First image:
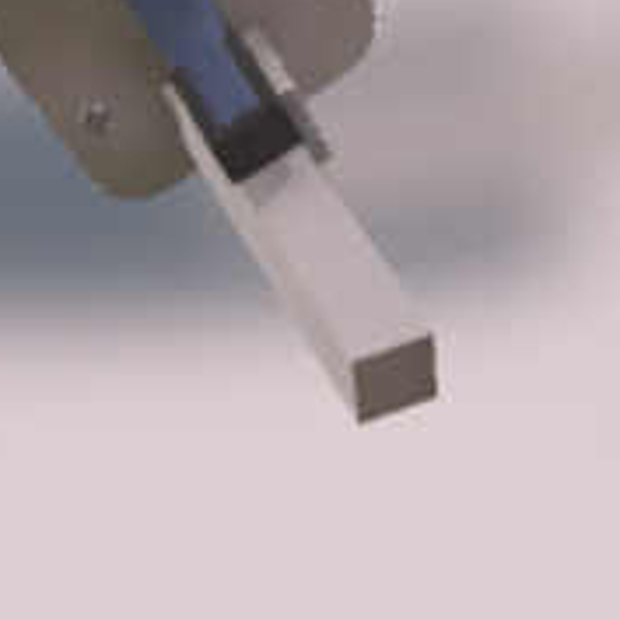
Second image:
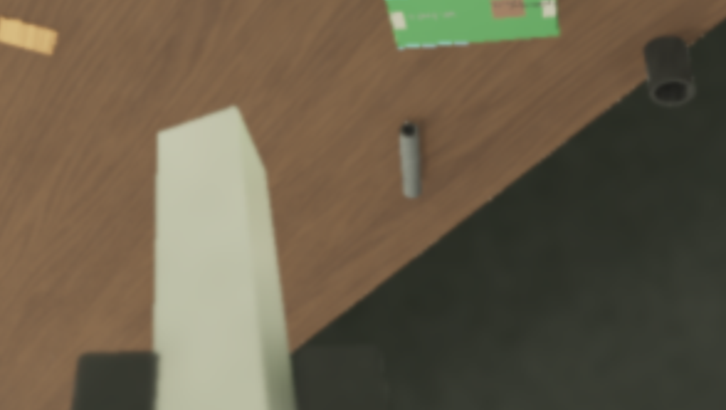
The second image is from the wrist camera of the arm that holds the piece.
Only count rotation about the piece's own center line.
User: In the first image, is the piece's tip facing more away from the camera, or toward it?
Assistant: toward
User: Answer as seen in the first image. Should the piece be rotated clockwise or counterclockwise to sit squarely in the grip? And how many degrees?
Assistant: 20 degrees counterclockwise
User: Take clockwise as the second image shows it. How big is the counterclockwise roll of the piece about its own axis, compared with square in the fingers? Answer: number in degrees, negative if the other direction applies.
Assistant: 20
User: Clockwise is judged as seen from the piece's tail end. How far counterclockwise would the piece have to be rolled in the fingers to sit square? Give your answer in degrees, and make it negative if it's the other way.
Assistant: -20
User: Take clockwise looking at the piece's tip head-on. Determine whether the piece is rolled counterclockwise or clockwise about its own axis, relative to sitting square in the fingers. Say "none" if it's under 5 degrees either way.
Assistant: clockwise
